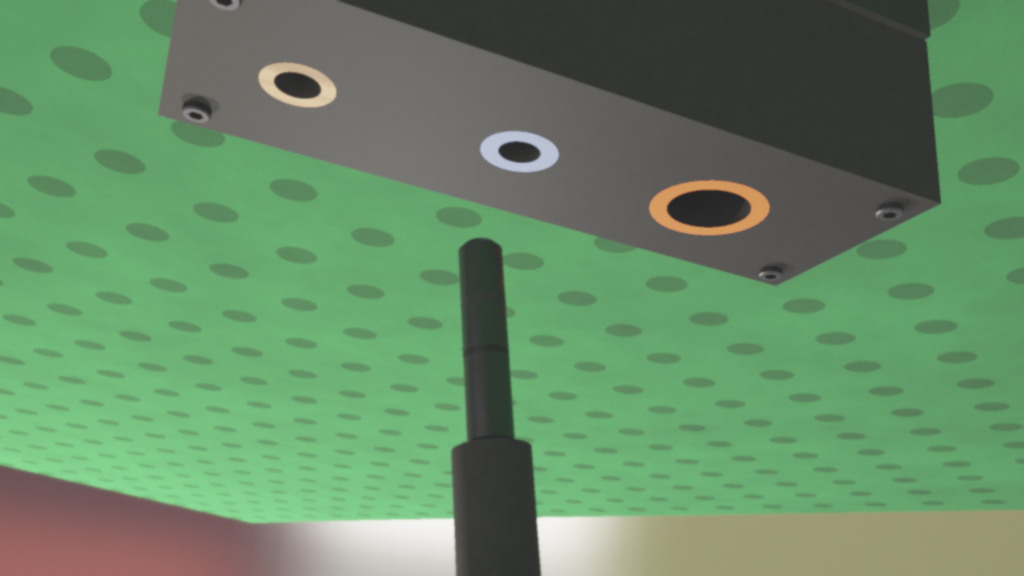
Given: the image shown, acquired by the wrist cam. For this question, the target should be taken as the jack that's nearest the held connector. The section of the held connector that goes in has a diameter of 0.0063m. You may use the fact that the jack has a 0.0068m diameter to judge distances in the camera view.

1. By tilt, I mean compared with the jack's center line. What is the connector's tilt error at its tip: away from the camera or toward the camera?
The tip is off by 3° away from the camera.
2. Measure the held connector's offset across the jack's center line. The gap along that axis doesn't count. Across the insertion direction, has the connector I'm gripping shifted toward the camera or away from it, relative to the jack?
It has shifted toward the camera.
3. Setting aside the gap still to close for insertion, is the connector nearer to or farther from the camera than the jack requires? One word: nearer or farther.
nearer
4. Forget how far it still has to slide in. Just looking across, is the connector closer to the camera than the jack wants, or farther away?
closer
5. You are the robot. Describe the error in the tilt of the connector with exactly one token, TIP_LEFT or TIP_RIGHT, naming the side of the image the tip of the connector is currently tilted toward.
TIP_LEFT
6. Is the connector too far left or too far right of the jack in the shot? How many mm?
Left, 4.5 mm
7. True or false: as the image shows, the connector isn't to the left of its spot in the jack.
False
